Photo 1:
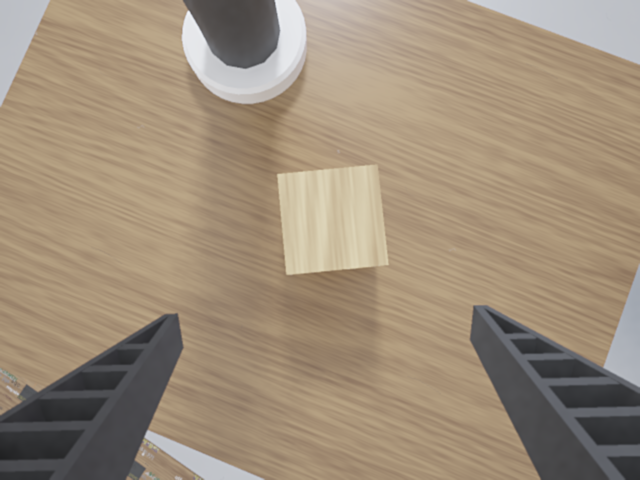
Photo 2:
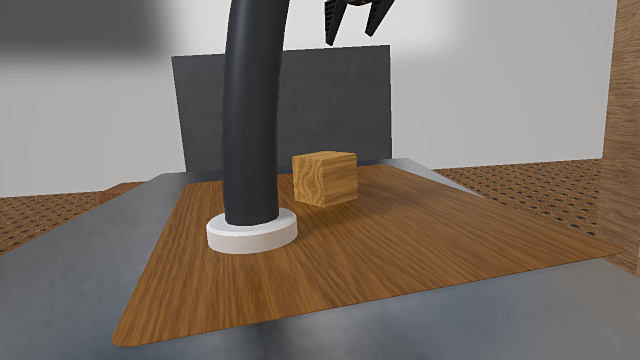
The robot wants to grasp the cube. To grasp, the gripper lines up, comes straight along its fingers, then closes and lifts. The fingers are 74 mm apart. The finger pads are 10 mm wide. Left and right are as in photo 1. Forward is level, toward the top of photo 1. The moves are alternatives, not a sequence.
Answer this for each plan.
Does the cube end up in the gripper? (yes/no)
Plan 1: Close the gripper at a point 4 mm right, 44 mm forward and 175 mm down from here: yes
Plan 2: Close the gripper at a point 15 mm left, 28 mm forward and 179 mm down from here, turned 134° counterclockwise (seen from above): no
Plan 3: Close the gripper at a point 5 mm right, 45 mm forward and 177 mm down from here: yes
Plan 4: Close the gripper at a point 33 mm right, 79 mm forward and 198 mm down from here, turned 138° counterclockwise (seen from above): no
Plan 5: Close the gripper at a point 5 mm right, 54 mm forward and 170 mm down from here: yes
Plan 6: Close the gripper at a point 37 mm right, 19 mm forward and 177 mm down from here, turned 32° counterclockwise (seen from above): no
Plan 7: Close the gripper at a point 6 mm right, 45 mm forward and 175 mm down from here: yes
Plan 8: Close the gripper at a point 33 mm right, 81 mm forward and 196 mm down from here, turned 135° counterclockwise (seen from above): no
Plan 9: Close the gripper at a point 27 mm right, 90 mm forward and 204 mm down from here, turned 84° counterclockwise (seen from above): no
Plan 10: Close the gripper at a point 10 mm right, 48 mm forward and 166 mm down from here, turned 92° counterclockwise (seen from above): yes
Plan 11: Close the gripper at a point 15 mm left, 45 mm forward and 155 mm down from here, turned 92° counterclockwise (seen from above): yes
